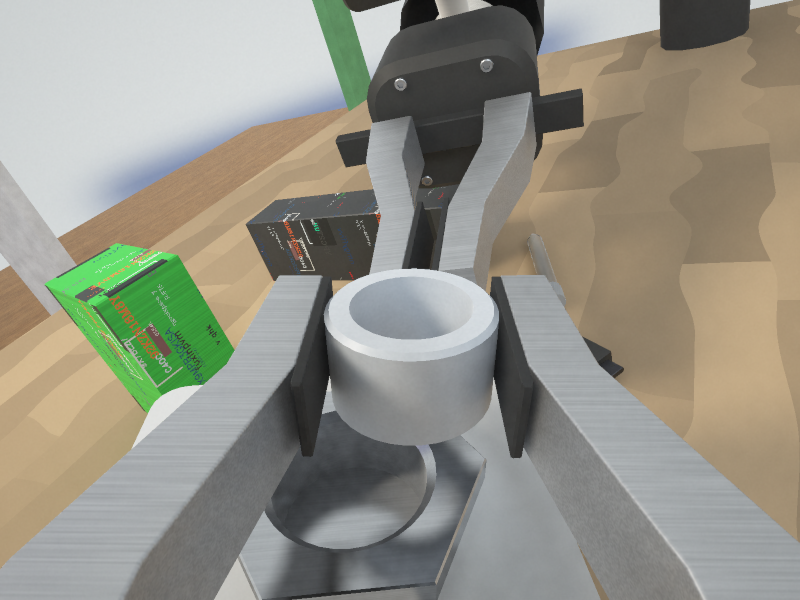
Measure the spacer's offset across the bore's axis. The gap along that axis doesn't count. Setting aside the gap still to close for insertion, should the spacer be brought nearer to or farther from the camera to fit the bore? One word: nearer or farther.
nearer

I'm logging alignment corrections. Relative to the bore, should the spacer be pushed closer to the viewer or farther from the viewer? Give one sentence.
It should be pushed closer to the viewer.

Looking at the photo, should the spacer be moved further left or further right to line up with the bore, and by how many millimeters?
Further left, 15 mm

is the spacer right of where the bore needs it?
yes

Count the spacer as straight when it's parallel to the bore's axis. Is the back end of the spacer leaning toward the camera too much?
No

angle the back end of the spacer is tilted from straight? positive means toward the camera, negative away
-2°

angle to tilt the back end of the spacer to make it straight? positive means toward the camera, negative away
+2°
